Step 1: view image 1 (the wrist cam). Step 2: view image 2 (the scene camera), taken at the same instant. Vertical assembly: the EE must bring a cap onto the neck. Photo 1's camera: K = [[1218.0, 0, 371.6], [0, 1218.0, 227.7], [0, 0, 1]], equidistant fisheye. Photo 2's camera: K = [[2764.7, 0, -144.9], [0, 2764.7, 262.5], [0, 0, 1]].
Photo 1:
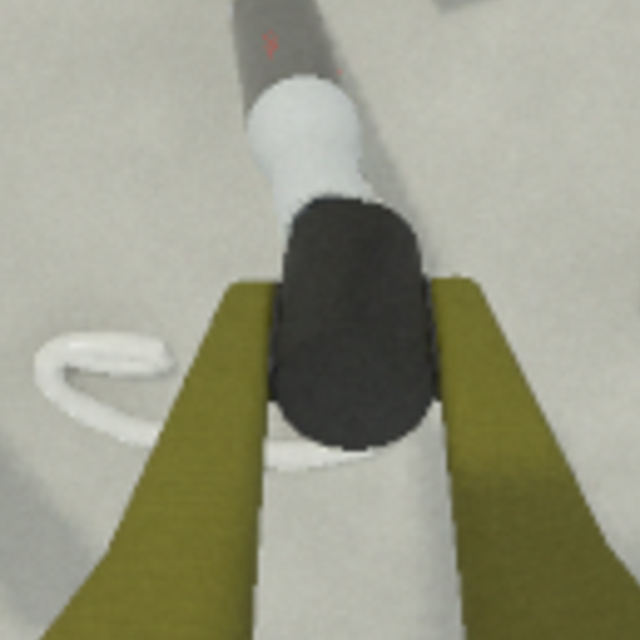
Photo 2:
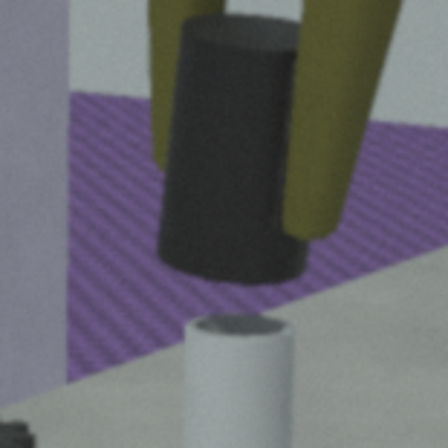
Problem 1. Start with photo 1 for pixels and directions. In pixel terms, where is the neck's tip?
(328, 230)
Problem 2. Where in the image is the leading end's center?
(352, 257)
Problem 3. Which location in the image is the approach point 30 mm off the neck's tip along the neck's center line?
(361, 357)
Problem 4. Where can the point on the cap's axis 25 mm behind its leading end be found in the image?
(354, 371)
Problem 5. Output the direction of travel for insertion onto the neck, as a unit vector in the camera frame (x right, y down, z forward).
[-0.16, -0.50, 0.85]
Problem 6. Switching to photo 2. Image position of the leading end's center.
(231, 261)
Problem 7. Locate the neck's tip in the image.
(240, 325)
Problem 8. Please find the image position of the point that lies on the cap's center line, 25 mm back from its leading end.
(255, 61)
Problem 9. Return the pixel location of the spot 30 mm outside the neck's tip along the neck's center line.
(246, 79)
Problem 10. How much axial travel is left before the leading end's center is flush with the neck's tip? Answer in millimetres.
7.5 mm
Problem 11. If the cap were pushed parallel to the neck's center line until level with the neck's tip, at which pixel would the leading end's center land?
(229, 322)
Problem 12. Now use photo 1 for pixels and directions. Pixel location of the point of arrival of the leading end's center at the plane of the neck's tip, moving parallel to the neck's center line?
(344, 229)
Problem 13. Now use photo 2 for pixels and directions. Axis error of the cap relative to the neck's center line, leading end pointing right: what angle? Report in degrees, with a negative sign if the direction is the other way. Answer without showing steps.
-5
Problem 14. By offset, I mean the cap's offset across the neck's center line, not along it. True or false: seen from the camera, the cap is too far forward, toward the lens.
False
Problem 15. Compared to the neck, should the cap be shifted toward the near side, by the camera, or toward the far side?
Toward the near side, 1.8 mm.
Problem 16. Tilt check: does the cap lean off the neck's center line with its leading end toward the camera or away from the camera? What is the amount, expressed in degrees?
Away, 6 degrees
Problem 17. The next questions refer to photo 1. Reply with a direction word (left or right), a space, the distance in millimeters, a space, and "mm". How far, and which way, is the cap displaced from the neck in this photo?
right 2.1 mm
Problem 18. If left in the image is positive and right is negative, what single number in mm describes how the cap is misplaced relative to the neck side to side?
-2.1 mm
